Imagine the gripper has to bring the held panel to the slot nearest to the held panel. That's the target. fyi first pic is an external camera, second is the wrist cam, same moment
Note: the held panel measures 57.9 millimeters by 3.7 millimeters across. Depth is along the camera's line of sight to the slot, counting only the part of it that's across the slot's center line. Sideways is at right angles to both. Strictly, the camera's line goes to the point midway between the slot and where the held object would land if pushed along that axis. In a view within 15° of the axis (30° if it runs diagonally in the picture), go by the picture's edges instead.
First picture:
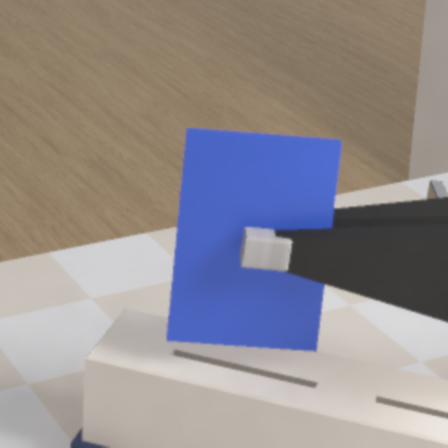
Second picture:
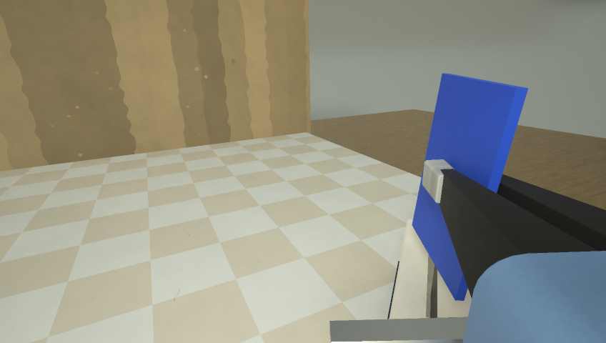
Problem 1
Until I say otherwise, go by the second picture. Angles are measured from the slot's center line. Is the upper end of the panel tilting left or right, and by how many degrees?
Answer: Right, 5 degrees

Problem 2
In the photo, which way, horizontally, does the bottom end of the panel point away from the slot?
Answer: Left

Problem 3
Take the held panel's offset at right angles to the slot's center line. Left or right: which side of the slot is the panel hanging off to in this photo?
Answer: left

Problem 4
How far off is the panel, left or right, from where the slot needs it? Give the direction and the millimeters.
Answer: 1 mm left

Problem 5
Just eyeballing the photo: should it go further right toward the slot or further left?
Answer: It should go further right.

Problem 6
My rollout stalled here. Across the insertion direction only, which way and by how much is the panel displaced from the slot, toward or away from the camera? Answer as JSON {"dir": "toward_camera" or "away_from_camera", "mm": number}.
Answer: {"dir": "away_from_camera", "mm": 1}

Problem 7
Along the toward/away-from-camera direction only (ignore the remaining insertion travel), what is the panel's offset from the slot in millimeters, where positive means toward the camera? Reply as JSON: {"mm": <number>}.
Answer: {"mm": -1}

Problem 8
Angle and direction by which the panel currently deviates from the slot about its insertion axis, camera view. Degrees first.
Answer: 21° counterclockwise

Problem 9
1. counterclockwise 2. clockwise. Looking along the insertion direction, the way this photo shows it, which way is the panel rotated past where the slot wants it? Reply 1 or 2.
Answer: 1
